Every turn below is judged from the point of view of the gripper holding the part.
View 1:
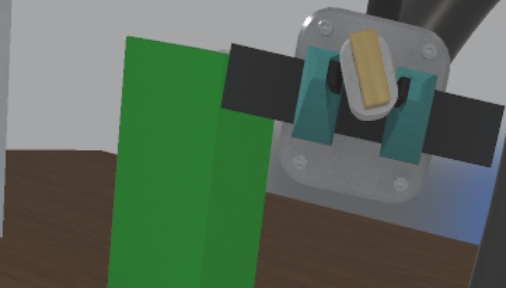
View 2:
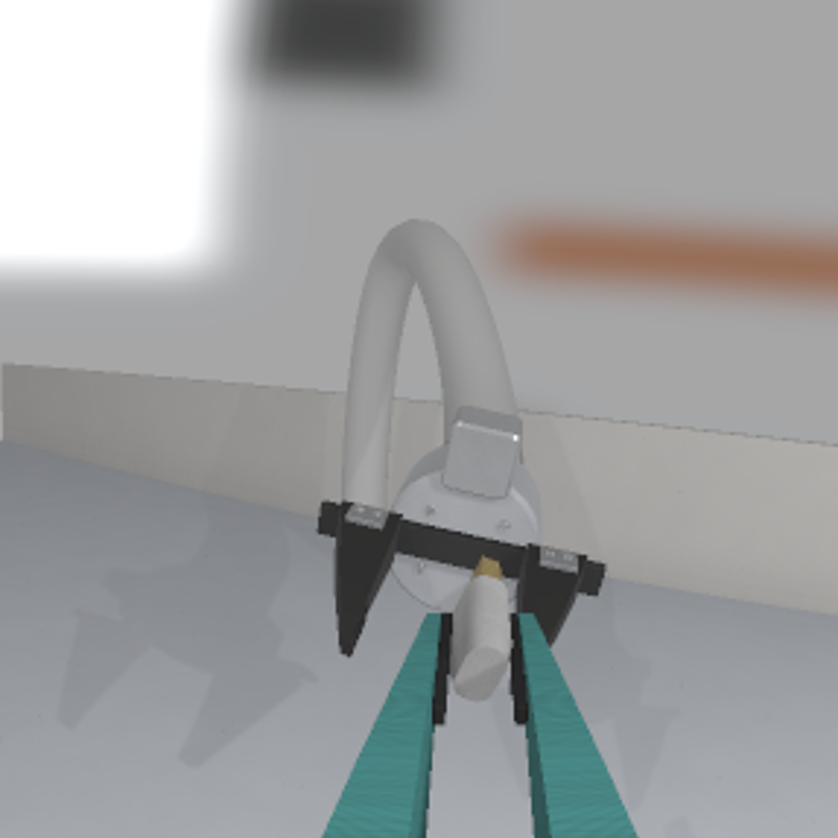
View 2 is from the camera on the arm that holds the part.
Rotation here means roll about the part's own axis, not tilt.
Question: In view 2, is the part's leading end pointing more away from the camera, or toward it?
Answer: away

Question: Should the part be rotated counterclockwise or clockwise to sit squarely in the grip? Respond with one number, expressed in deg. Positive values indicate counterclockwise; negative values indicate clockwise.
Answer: 25

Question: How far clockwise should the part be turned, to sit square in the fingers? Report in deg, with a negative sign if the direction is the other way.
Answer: -25
